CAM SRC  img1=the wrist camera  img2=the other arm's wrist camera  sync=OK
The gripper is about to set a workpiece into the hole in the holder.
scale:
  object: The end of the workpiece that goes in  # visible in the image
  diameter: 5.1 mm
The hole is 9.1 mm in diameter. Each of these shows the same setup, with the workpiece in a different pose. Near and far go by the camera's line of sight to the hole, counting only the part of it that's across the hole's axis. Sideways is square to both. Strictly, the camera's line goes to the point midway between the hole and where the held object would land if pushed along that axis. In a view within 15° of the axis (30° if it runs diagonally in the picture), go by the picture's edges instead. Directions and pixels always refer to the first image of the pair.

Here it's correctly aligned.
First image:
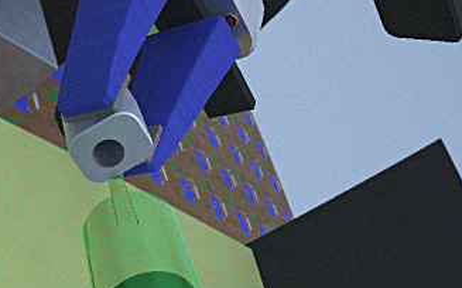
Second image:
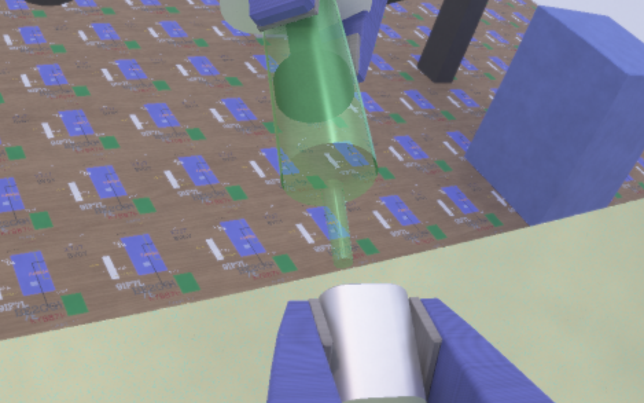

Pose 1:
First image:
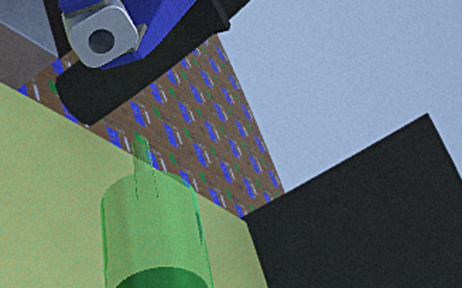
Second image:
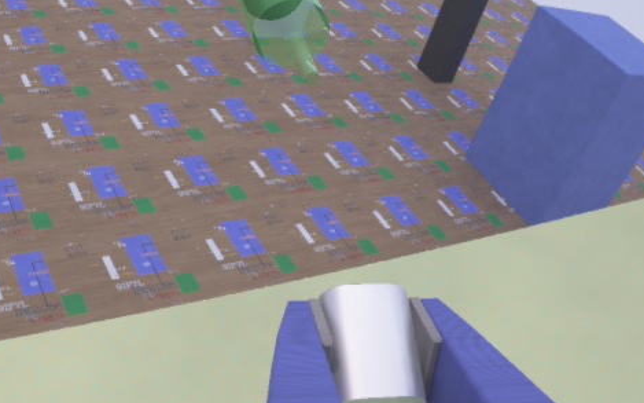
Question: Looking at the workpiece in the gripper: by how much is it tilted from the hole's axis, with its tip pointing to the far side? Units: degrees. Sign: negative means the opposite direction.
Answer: -7
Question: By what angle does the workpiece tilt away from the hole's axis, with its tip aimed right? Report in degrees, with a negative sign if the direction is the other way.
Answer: 7
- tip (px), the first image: [139, 142]
